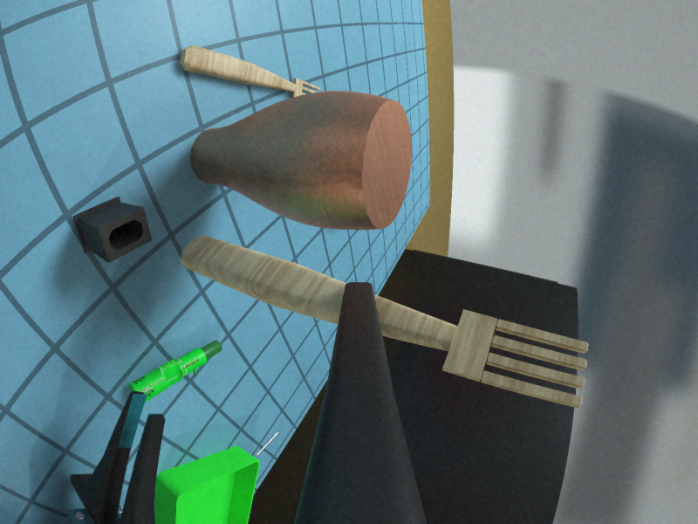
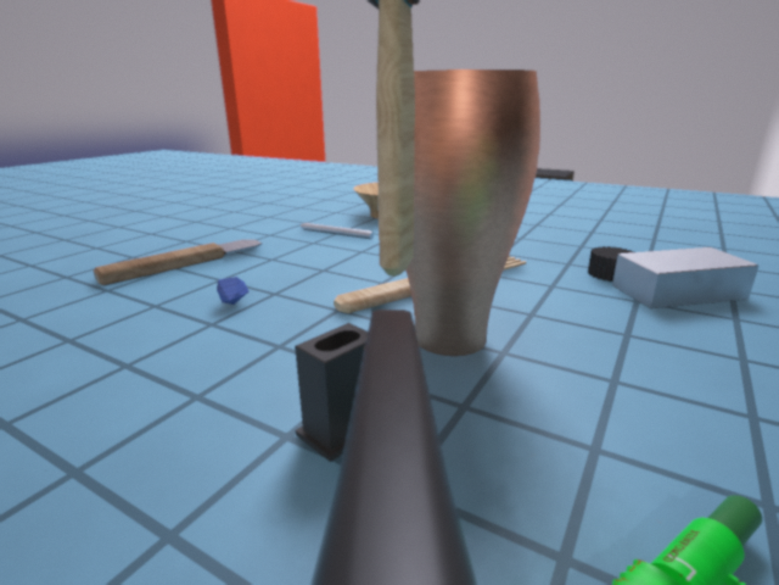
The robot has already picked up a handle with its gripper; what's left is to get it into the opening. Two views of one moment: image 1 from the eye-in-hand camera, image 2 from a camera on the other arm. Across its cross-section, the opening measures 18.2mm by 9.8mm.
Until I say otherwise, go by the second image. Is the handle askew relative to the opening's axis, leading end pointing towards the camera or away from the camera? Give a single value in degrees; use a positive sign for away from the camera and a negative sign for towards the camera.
+1
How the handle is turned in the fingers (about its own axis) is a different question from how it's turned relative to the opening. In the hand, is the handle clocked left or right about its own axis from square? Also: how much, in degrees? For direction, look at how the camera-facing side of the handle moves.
Right, 21°
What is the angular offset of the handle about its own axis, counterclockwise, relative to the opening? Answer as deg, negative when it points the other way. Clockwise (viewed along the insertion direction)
+21
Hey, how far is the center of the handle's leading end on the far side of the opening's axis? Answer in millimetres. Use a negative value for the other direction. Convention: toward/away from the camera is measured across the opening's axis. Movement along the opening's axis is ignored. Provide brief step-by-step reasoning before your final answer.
The second image: leading end at (396, 271), opening at (337, 340)
The first image: leading end at (190, 249), opening at (126, 234)
Let g be the gap along the axis, d the offset away from the second image's camera, and s the offset to the right in the second image
s ≈ 21.2 mm
In the second image it looks 22.3 mm out along the axis: 0.88 g + 0.47 d - 0.03 s = 22.3
In the first image it looks -4.2 mm across the axis (down is positive): -1.0 d + 0.01 s = -4.2
Solving: g = 23.7 mm, d = 4.4 mm
Answer: +4.4
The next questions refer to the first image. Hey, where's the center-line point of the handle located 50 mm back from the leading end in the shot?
(273, 280)
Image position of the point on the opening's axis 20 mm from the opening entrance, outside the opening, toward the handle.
(144, 242)
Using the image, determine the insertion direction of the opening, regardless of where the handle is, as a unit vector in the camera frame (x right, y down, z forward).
[-0.89, -0.21, 0.41]
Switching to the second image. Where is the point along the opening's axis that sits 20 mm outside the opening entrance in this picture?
(334, 287)
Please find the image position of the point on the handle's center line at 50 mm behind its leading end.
(396, 116)
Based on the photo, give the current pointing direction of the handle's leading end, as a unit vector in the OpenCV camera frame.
[0.01, 0.91, 0.41]
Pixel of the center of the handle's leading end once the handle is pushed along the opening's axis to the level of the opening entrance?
(396, 332)
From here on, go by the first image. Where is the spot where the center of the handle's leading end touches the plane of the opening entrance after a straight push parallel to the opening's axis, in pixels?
(164, 240)
